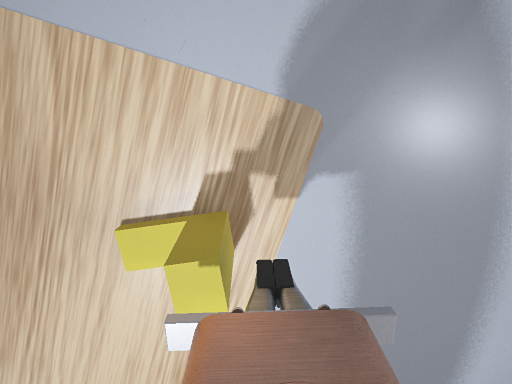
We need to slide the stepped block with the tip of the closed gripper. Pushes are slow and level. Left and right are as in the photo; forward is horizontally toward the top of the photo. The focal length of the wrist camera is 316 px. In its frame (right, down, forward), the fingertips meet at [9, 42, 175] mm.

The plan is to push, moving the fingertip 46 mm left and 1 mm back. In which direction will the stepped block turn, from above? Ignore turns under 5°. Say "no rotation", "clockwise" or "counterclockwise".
counterclockwise

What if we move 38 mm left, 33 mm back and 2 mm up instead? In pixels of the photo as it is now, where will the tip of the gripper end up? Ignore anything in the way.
[205, 322]

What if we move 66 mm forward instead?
[274, 148]

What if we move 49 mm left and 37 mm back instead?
[187, 326]

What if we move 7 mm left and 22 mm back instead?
[260, 302]
